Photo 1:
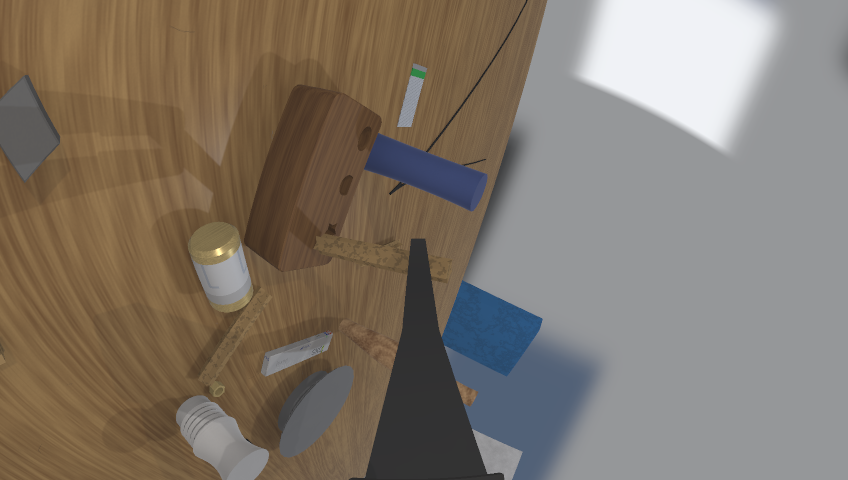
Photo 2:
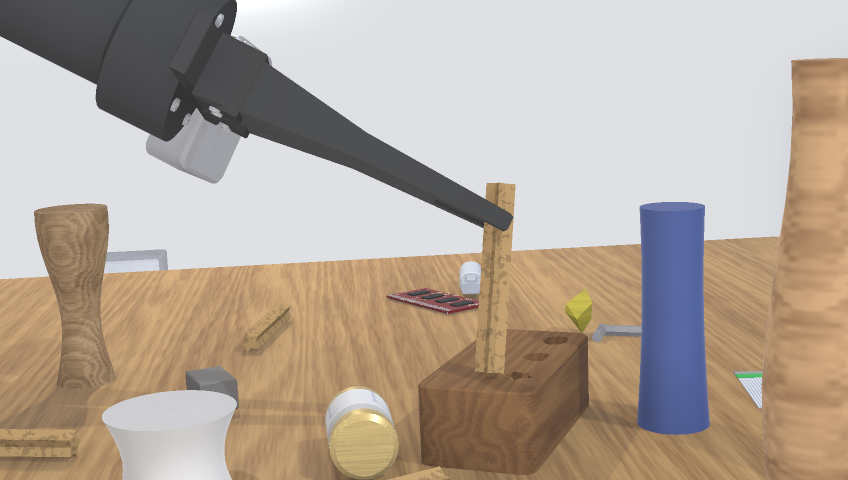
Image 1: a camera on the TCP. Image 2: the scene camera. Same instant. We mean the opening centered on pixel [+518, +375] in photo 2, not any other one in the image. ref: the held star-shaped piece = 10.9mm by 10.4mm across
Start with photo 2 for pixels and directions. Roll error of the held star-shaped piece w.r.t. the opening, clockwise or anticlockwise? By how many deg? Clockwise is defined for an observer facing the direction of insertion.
Anticlockwise, 9°

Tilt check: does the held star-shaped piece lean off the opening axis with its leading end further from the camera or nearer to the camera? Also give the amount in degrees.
Nearer, 13°

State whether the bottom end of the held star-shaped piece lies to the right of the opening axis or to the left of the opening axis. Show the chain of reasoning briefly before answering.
Leading end at (490, 372), opening at (518, 375)
Gap along the axis ≈ 2.2 mm
Pushed straight in, it lands at (490, 378)
Its miss has a component of 28.7 px to the left
Scale that way ≈ 2.7 px/mm
Offset = 28.7 / 2.7 = 10.6 mm
=> Left

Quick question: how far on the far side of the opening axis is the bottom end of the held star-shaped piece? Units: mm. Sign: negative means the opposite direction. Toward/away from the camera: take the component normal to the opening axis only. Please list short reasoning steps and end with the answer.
Photo 2: leading end at (490, 372), opening at (518, 375)
Photo 1: leading end at (319, 243), opening at (330, 231)
Let g be the gap along the axis, d the offset away from photo 2's camera, and s the offset to the right in photo 2
s ≈ -10.6 mm
In photo 2 it looks 1.4 mm out along the axis: 0.96 g + 0.28 d = 1.4
In photo 1 it looks 8.3 mm across the axis (down is positive): -0.82 d - 0.58 s = 8.3
Solving: g = 2.2 mm, d = -2.6 mm
=> -2.6

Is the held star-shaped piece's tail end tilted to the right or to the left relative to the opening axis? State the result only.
Right

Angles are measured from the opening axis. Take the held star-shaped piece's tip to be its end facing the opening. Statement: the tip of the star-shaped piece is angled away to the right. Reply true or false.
false
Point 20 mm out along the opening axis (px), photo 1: (358, 246)
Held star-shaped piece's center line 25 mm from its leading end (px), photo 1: (359, 252)
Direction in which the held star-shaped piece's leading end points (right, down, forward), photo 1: [-0.94, -0.17, 0.29]
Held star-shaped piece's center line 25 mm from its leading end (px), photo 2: (494, 304)
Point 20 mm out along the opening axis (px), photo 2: (517, 323)
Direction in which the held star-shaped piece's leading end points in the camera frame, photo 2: [-0.07, 1.00, -0.05]
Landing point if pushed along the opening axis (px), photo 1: (316, 241)
